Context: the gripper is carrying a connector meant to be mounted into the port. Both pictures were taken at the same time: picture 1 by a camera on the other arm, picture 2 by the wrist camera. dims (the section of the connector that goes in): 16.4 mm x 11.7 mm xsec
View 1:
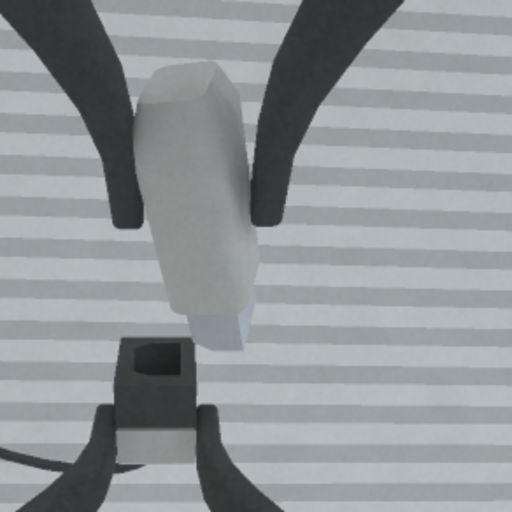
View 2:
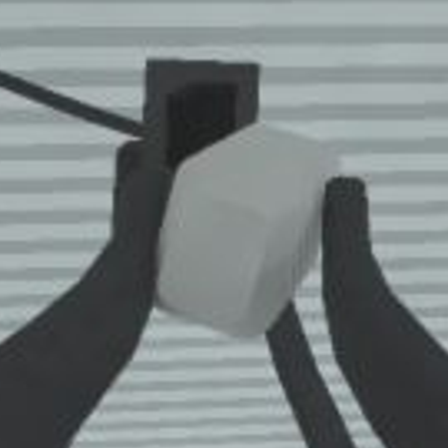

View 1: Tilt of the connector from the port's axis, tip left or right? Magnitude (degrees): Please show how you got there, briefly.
Tip at (223, 325)
50 mm back along its center line: (181, 96)
If it were straight, that would be at (234, 71)
The difference has a component of 54.5 px left
At about 5.8 px/mm, that's 54.5 / 5.8 = 9.4 mm
Its rear end leans asin(9.4 / 50) = 11° that way, so its tip points right
Answer: Right, 11°

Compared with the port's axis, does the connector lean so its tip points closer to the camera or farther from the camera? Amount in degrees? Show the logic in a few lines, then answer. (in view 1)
If it were straight, the connector would be seen about 64° from end-on
It's seen about 50° from end-on
Its rear end leans 64 - 50 = 14° closer to the camera, so its tip points farther from the camera
Answer: Farther, 14°

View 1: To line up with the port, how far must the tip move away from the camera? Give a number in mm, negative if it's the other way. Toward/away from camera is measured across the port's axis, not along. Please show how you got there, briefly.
Tip at (223, 325), port at (156, 358)
Gap along the axis ≈ 13.7 mm
Pushed straight in, it lands at (221, 379)
Its miss has a component of 20.2 px closer to the camera
Scale that way ≈ 2.07 px/mm
Offset = 20.2 / 2.07 = 9.8 mm
Answer: 9.8

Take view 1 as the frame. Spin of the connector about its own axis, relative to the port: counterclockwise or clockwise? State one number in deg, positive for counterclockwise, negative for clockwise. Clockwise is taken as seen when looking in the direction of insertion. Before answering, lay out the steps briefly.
Across its tip, its midline runs from (198, 325) to (250, 326)
Matched to the port, that would run from (197, 330) to (250, 321)
So it's rolled about 15° clockwise
Answer: -15
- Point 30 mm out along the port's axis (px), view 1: (153, 238)
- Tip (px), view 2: (291, 187)
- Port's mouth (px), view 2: (199, 130)
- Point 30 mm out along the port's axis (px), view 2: (190, 105)
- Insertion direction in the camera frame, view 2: [-0.05, 0.09, 0.99]
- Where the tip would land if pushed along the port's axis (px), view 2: (288, 193)
